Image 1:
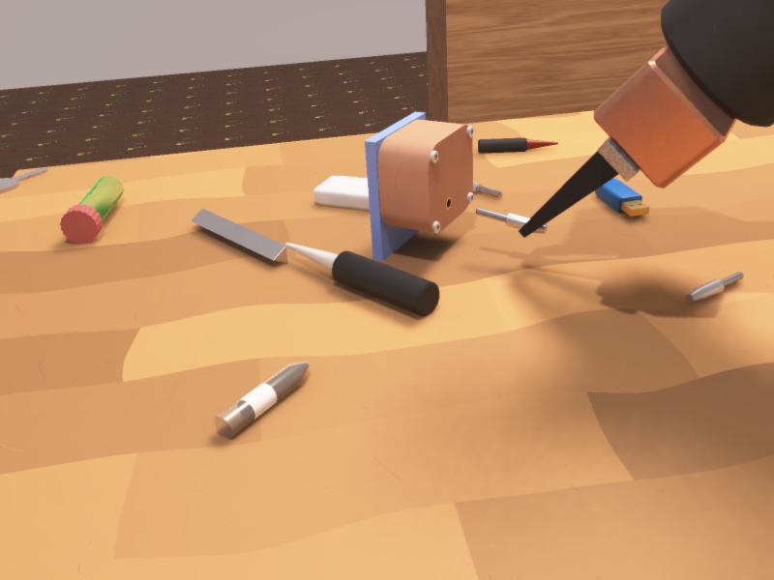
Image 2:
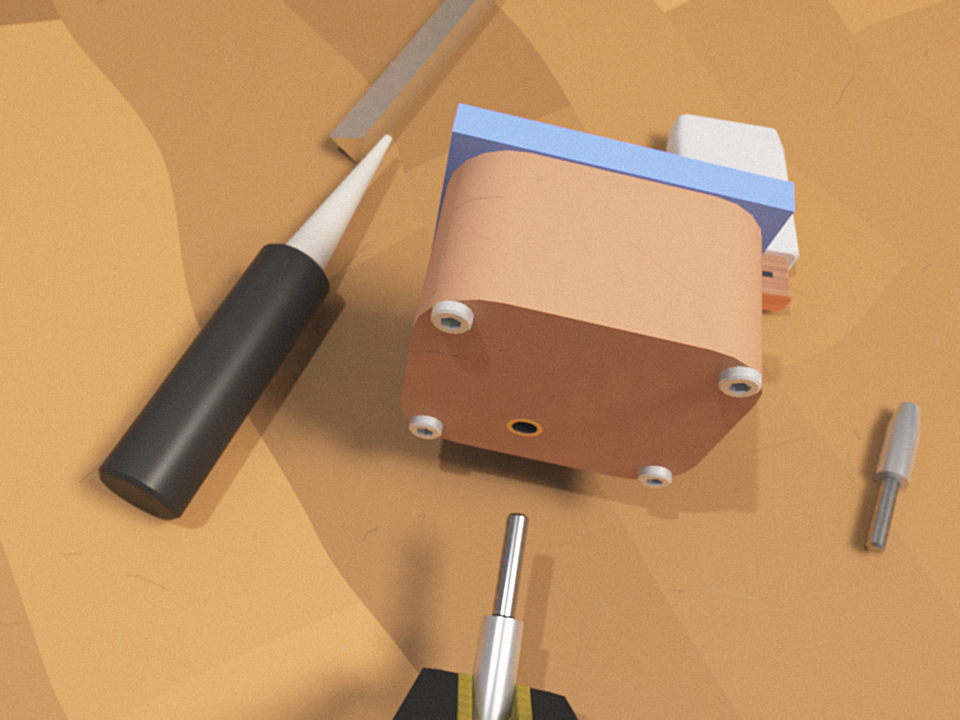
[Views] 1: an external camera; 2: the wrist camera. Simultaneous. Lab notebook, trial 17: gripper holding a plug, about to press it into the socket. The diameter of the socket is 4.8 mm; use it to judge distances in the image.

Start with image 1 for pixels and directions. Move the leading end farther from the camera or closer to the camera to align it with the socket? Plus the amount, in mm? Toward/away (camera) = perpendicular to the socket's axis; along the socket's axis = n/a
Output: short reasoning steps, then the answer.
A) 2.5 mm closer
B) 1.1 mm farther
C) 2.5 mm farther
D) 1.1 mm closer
Image 1: leading end at (476, 210), socket at (448, 203)
Image 2: leading end at (518, 515), socket at (524, 427)
Let g be the gap along the axis, d the offset away from image 1's camera, and s the offset downward in image 1
s ≈ 1.8 mm
In image 1 it looks 15.3 mm out along the axis: 0.92 g + 0.4 d = 15.3
In image 2 it looks 1.2 mm across the axis (right is positive): 0.85 d - 0.53 s = 1.2
Solving: g = 15.5 mm, d = 2.5 mm
So: A
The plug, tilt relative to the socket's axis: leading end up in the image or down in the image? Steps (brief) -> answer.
Leading end at (476, 210)
30 mm back along its center line: (529, 225)
If it were straight, that would be at (530, 219)
The difference has a component of 6.1 px down in the image
At about 1.94 px/mm, that's 6.1 / 1.94 = 3.1 mm
Its tail end leans asin(3.1 / 30) = 6° that way, so its leading end points up in the image
So: up
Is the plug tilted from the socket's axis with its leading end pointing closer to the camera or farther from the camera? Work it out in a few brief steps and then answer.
If it were straight, the plug would be seen about 68° from end-on
It's seen about 72° from end-on
Its tail end leans 72 - 68 = 4° farther from the camera, so its leading end points closer to the camera
So: closer
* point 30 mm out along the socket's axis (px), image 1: (500, 211)
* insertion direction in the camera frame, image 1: [-0.88, -0.19, 0.45]
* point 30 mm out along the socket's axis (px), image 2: (499, 589)
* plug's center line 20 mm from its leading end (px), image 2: (500, 632)
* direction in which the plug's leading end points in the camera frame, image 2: [0.17, -0.91, 0.39]
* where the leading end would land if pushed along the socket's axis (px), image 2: (530, 435)
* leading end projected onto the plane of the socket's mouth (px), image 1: (450, 206)
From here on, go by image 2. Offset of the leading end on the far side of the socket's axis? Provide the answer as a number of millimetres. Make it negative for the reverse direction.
+2.9
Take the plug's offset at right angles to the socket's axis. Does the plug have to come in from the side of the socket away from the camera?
Yes
